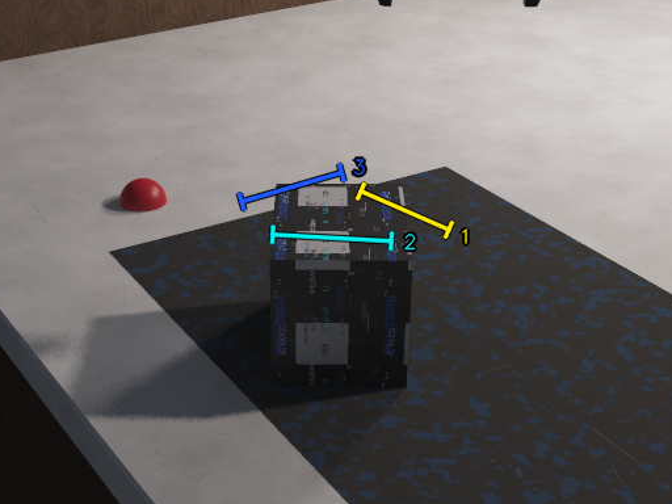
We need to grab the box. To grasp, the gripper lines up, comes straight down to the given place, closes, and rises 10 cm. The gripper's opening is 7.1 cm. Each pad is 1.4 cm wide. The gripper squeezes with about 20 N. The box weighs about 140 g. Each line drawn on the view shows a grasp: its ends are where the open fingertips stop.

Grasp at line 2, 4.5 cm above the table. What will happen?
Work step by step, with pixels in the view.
Open fingertips: (272, 234) and (391, 241)
Way in: a finger hits the box at (395, 186).
Answer: A finger hits the box on the way in.
